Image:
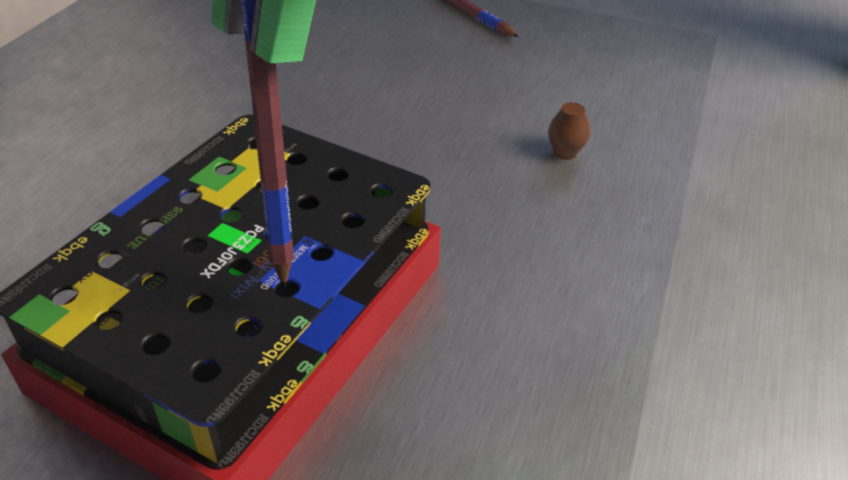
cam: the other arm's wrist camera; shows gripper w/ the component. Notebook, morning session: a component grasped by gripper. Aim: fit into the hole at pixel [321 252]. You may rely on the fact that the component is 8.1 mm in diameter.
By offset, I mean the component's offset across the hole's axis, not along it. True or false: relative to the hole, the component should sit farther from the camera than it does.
True
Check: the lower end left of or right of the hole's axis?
Left
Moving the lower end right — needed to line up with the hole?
Yes
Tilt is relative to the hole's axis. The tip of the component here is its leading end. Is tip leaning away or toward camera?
toward
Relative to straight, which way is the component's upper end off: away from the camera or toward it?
Its upper end is off away from the camera.
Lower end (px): (284, 287)
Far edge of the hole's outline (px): (320, 244)
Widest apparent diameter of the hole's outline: 23 px
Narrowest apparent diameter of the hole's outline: 16 px
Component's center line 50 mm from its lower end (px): (270, 145)
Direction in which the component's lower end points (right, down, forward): [0.00, 0.89, 0.46]
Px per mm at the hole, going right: 2.7
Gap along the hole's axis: 11.5 mm
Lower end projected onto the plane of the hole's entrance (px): (287, 310)
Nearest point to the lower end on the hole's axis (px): (319, 228)
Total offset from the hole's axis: 30.7 mm
